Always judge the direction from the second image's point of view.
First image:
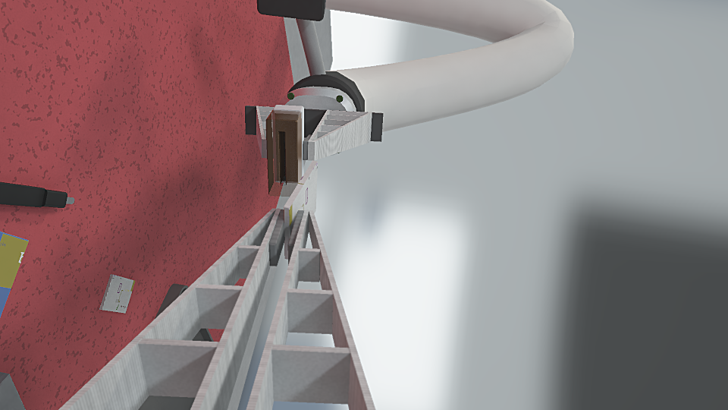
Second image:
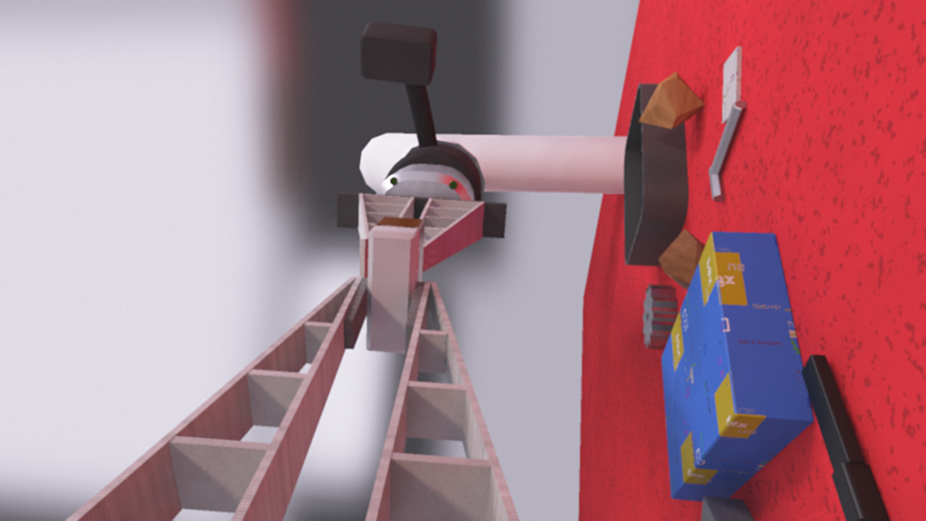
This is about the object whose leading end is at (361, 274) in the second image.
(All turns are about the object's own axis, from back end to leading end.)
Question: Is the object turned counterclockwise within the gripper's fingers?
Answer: yes
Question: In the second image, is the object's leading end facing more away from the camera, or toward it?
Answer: toward
